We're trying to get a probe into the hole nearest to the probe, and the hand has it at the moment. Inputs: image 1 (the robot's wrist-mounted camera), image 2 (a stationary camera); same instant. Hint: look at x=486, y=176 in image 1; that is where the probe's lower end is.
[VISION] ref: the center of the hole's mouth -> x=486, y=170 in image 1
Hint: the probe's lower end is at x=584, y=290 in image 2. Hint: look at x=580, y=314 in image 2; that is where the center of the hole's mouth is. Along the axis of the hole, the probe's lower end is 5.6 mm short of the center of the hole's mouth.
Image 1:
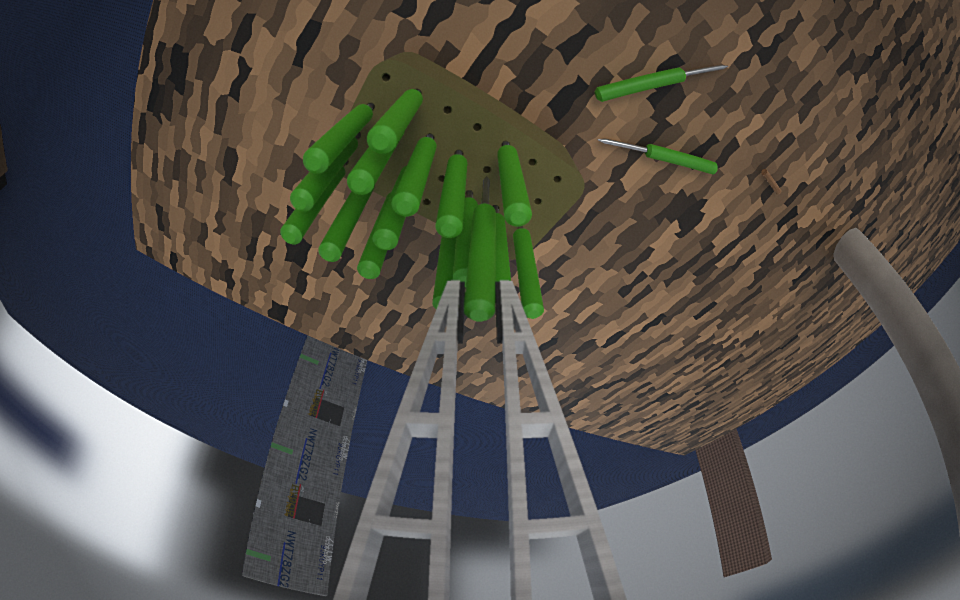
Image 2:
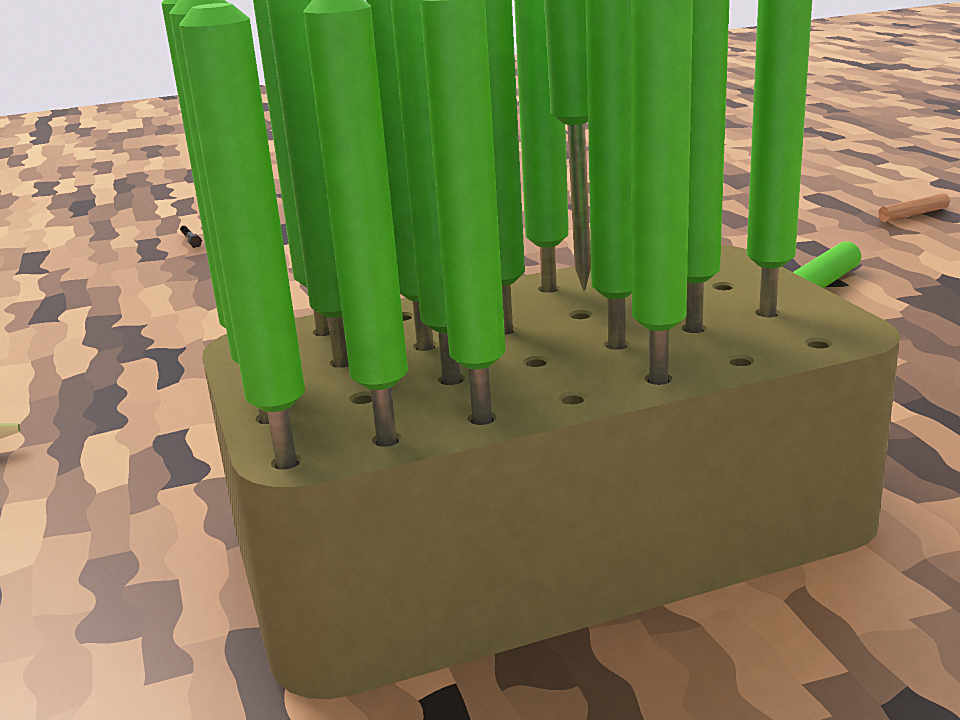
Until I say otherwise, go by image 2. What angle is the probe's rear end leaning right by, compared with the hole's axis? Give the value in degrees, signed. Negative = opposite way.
-1

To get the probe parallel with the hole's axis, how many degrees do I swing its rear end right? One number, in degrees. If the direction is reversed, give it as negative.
+1
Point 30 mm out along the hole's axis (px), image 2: x=577, y=170
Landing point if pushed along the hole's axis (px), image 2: x=584, y=315
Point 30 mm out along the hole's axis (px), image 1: x=487, y=197
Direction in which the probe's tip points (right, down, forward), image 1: [0.04, -0.70, 0.71]
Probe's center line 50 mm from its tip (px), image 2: x=571, y=35

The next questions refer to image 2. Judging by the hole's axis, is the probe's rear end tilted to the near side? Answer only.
Yes

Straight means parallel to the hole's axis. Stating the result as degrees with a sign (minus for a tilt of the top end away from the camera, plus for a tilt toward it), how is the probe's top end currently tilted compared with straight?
+2°
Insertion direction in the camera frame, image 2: [0.06, 0.90, 0.42]
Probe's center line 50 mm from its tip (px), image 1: x=483, y=231
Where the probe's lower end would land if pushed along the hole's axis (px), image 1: x=486, y=172

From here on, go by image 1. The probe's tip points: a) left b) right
b

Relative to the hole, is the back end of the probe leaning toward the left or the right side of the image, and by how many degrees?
Toward the left side, 2 degrees
